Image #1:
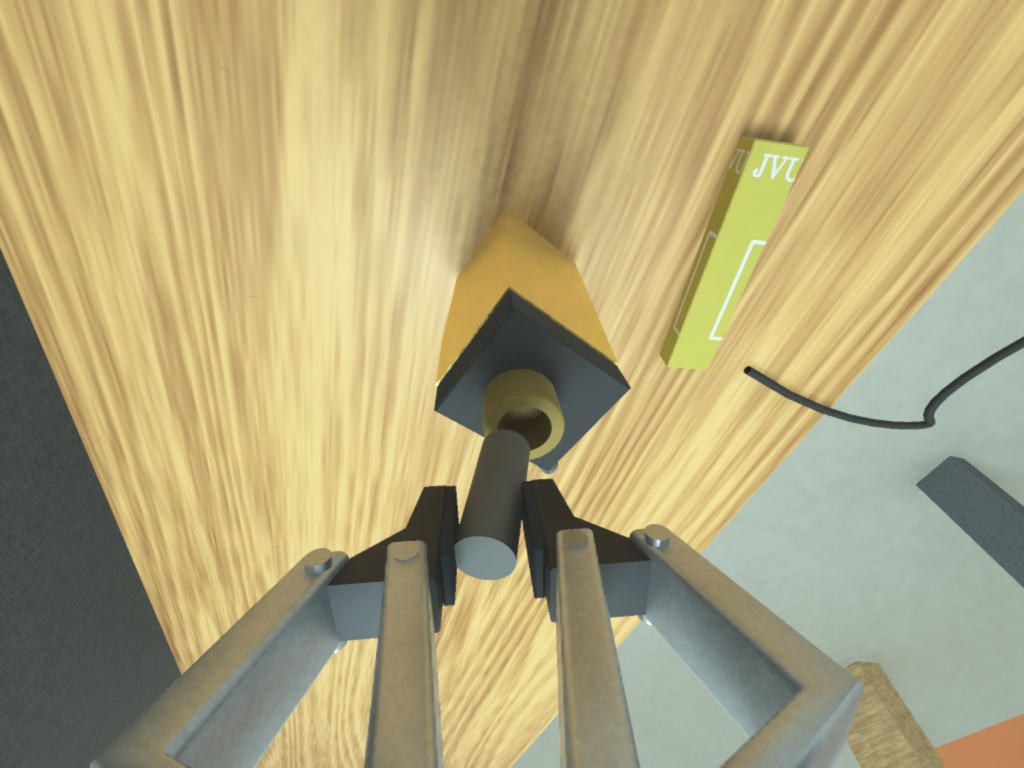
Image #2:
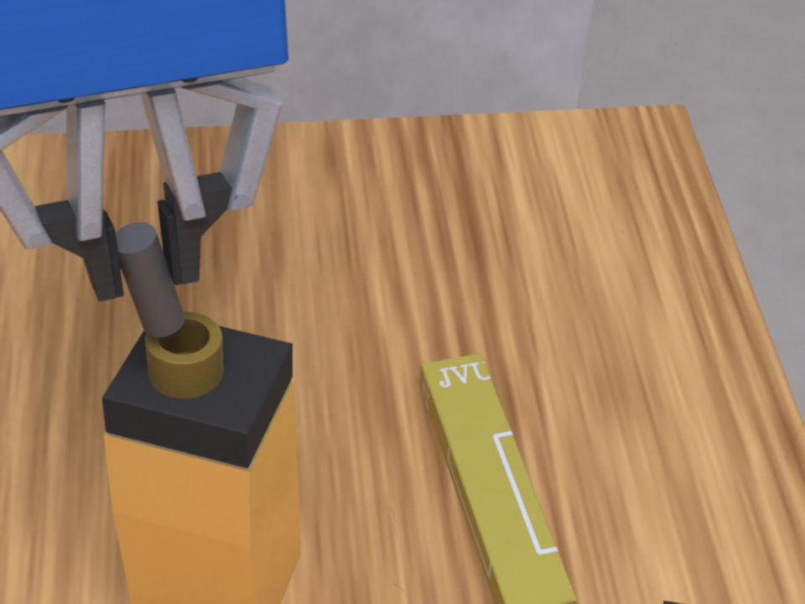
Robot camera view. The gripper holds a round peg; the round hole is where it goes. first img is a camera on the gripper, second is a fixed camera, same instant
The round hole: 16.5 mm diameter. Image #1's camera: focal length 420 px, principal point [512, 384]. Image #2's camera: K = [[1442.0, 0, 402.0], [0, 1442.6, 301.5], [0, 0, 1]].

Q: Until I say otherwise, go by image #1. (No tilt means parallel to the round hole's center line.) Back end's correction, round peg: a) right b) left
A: a

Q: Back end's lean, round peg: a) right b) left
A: b

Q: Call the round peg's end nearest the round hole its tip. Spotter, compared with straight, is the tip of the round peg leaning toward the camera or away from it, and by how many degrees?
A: Away from the camera, 2°

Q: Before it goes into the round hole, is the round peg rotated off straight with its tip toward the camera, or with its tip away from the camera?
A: It's rotated with its tip away from the camera.

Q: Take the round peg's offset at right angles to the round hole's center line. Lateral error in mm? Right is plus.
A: -6 mm

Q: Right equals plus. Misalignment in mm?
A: -6 mm
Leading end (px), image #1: [505, 449]
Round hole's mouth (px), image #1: [524, 429]
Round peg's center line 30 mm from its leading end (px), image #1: [488, 536]
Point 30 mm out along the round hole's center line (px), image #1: [538, 506]
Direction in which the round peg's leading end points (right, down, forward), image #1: [0.11, -0.49, 0.86]
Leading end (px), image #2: [163, 321]
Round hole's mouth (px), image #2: [183, 336]
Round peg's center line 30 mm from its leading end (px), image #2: [139, 252]
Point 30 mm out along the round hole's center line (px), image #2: [179, 264]
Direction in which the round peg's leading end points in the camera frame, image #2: [0.13, 0.70, 0.70]
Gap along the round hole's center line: 8 mm
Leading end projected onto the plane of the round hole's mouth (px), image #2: [165, 340]
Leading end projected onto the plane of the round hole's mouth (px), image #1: [504, 431]

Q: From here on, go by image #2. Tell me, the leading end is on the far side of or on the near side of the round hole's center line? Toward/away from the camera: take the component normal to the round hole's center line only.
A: Near side

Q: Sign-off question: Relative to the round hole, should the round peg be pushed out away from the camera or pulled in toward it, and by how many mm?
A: Out away from the camera, 1 mm
